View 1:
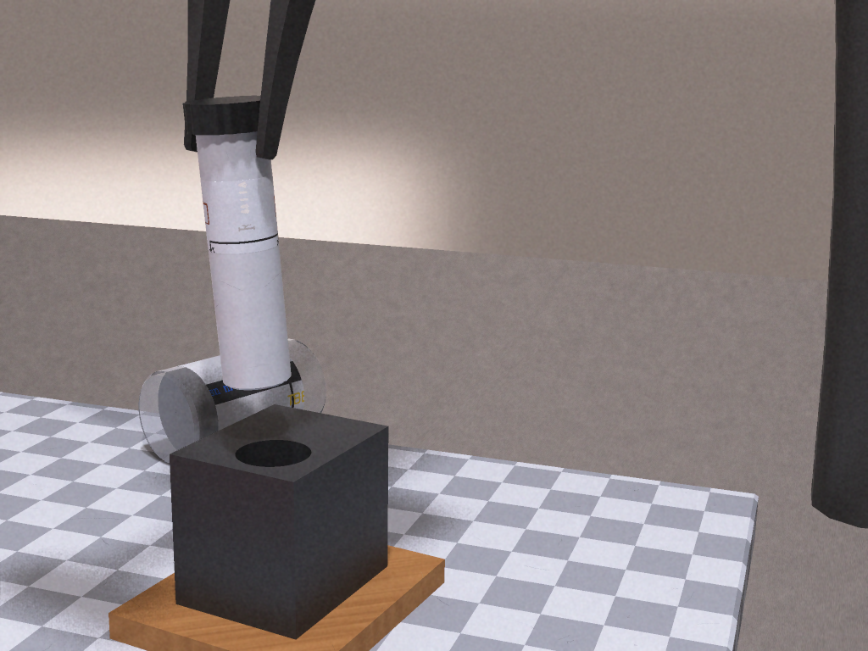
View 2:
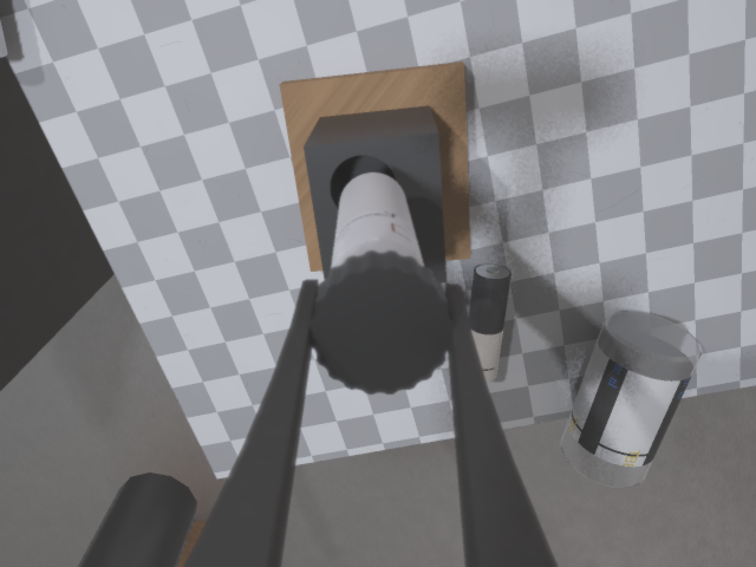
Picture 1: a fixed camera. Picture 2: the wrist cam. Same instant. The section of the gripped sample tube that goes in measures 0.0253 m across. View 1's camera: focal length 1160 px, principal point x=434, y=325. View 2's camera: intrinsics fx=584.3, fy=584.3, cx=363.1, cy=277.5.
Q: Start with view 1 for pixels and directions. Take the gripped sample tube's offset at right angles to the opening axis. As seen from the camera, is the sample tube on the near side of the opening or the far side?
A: far

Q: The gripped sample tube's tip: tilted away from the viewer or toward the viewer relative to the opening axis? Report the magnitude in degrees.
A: 0.8 degrees away

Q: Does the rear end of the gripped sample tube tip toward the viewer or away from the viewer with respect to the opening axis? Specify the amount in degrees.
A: 0.8 degrees toward

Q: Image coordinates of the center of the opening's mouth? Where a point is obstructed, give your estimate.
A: x=273, y=453

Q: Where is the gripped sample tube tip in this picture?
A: x=257, y=380

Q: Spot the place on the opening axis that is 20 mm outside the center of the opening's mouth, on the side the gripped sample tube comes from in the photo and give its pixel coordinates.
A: x=272, y=402

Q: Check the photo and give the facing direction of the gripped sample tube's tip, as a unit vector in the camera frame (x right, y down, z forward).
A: [0.06, 0.96, 0.27]

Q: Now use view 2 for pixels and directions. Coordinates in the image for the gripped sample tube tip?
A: x=372, y=204

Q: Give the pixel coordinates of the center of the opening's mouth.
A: x=363, y=188

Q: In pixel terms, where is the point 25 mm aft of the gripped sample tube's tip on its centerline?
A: x=374, y=224

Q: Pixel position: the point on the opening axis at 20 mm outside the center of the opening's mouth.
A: x=361, y=203

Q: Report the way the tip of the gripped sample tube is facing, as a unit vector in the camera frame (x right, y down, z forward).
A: [0.00, -0.39, 0.92]

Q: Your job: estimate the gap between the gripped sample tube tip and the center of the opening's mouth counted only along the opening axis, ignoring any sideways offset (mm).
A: 28.6

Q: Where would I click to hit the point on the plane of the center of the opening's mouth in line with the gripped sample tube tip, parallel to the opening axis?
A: x=374, y=182

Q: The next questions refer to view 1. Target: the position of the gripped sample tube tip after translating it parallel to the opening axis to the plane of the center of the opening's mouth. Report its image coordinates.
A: x=259, y=452

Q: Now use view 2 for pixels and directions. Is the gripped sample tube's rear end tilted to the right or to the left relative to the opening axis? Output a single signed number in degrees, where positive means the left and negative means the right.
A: -2.2

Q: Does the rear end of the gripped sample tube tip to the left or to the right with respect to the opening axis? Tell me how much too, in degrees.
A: 2.2 degrees right
